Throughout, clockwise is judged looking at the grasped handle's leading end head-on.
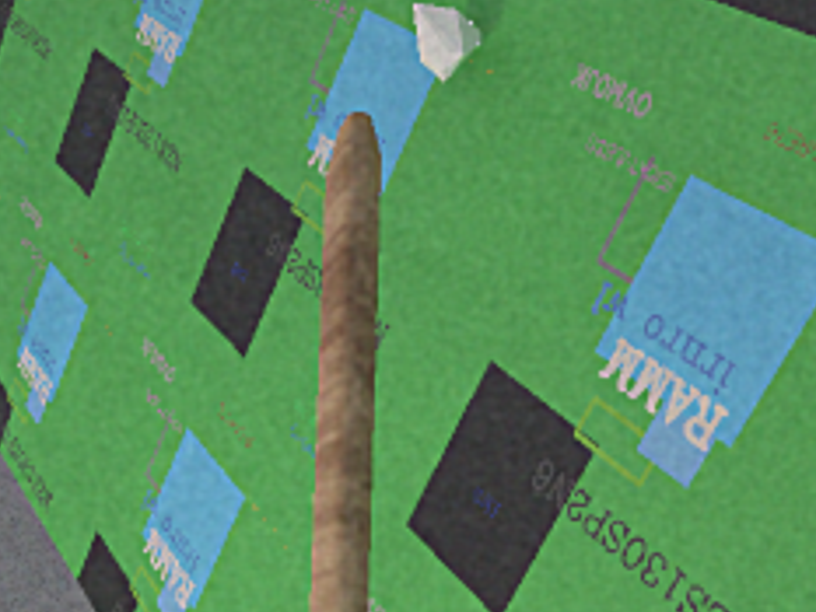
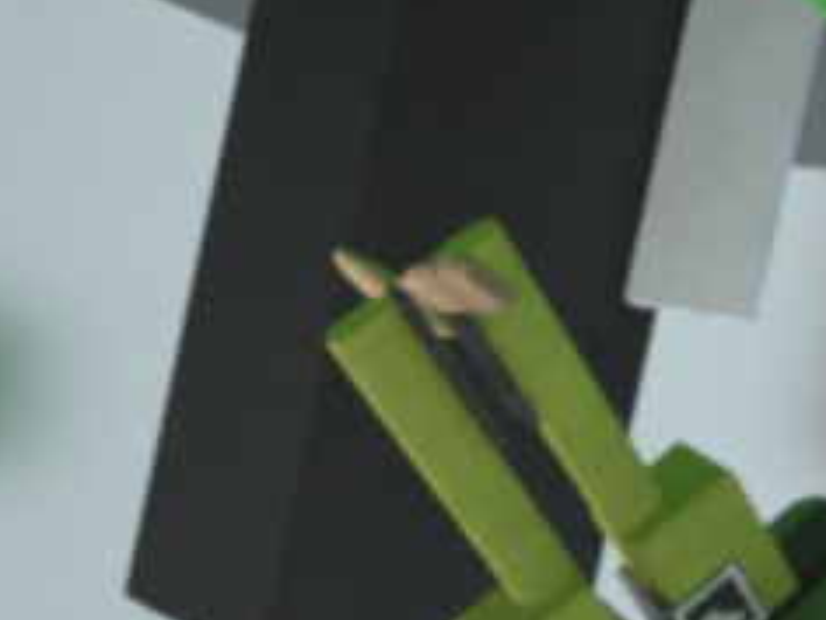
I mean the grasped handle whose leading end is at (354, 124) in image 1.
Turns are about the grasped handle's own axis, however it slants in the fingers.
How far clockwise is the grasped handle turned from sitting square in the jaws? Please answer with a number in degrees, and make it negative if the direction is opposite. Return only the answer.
-19

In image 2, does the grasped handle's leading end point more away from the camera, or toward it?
toward

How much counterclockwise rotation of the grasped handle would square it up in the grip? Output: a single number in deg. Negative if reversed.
-19
